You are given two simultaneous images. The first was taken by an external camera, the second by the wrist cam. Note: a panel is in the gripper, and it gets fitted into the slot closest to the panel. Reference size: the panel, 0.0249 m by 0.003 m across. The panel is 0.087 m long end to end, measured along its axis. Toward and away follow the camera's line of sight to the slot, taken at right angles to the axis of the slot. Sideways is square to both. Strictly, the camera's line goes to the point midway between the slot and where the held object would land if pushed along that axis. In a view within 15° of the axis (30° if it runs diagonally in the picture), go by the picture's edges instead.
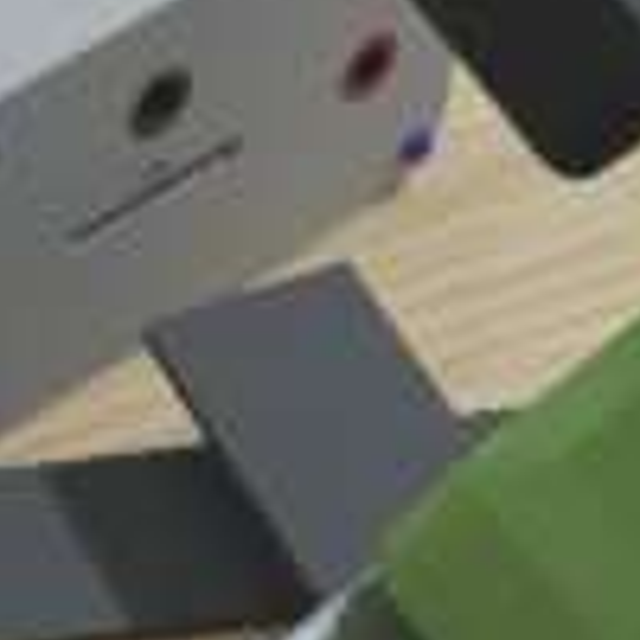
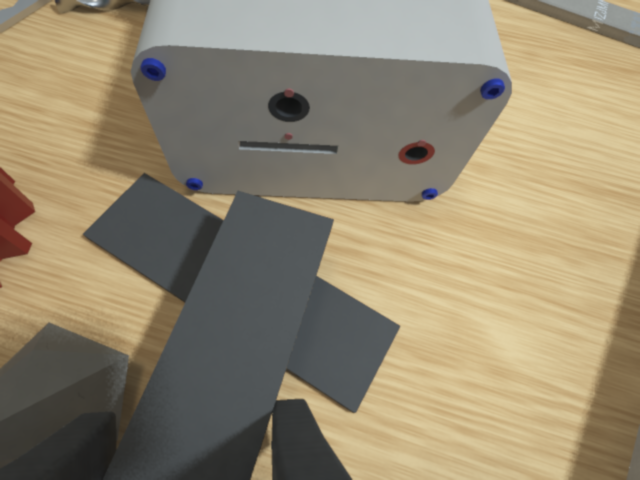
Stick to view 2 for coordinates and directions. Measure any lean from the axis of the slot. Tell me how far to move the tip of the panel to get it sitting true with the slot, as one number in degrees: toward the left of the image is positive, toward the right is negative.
17°
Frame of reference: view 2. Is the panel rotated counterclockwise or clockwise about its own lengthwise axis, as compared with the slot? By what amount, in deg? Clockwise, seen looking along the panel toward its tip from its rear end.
0°
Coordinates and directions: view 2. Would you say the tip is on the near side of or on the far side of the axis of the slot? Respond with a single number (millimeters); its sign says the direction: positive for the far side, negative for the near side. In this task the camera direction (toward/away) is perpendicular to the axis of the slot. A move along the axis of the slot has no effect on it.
+4.4
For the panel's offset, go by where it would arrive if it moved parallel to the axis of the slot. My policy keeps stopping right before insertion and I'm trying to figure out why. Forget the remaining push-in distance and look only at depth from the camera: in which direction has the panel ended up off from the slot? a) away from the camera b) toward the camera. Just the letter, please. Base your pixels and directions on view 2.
a
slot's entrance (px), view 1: [155, 195]
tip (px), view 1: [245, 298]
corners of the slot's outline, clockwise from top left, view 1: [69, 236], [239, 134], [237, 156], [68, 257]
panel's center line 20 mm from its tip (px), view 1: [329, 423]
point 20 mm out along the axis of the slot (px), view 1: [279, 295]
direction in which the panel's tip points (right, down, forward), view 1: [-0.44, -0.65, 0.62]
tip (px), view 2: [285, 207]
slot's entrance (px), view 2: [288, 147]
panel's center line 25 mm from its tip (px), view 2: [249, 300]
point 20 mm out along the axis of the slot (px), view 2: [285, 216]
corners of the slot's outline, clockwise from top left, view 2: [237, 140], [338, 145], [336, 153], [239, 149]
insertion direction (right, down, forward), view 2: [0.01, -0.90, 0.44]
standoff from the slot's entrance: 15.0 mm
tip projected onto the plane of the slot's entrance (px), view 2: [287, 158]
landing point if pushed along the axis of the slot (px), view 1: [152, 224]
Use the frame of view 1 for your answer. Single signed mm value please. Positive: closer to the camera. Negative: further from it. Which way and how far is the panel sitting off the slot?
-3.5
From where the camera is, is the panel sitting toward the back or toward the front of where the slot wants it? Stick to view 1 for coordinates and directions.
back
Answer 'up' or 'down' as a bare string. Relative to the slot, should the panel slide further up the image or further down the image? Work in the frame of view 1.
up
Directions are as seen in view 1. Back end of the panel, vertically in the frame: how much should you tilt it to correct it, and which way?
13°, up
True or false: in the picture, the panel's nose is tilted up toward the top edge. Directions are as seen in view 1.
True
